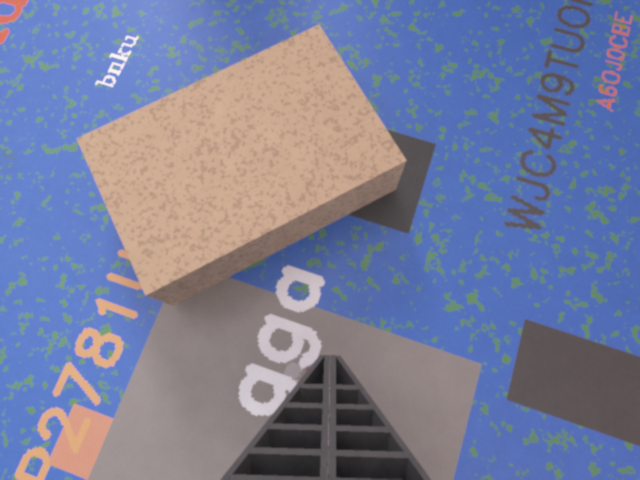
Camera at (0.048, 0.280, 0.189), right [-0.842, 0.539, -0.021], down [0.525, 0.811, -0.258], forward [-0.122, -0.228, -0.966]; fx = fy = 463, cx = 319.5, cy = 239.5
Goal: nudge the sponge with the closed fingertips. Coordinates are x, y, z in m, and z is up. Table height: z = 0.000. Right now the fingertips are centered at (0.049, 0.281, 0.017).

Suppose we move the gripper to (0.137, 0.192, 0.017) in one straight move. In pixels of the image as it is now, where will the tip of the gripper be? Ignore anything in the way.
(4, 292)

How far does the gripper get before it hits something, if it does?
All the way

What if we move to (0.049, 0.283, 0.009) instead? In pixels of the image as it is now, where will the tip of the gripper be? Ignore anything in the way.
(332, 372)
